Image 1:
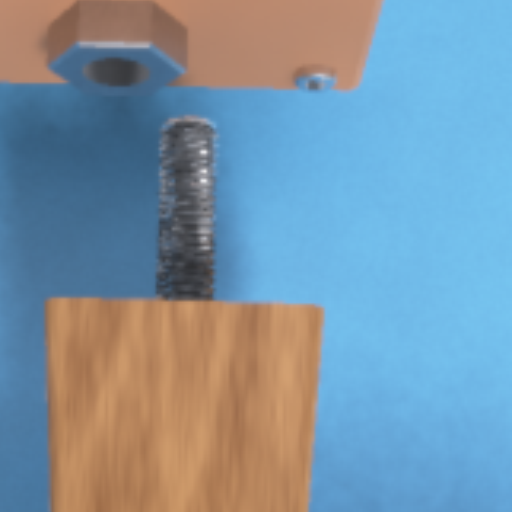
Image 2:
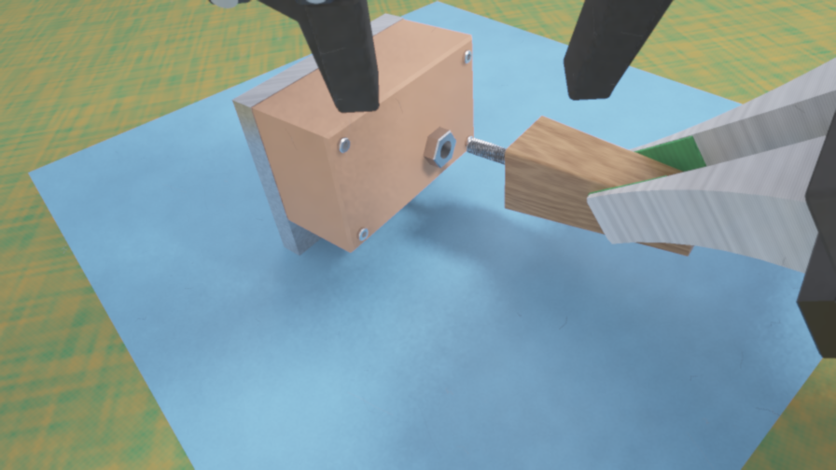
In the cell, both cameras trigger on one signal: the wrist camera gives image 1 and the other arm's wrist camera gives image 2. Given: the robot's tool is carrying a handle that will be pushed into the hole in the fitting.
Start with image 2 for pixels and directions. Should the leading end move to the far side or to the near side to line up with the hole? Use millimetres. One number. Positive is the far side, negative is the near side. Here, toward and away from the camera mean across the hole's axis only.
-6.1
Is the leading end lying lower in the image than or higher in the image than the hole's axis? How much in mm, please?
higher, 4.6 mm
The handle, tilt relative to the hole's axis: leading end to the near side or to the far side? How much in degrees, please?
far side, 1 deg
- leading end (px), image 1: [189, 127]
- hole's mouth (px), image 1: [116, 72]
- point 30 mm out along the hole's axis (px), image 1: [105, 358]
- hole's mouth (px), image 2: [445, 149]
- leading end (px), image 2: [470, 145]
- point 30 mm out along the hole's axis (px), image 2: [517, 176]
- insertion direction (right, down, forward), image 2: [-0.79, -0.37, 0.49]
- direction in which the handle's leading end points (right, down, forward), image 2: [-0.78, -0.36, 0.51]
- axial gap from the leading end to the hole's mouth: 5.7 mm
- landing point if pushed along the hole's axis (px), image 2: [457, 140]
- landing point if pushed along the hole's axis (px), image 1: [190, 76]
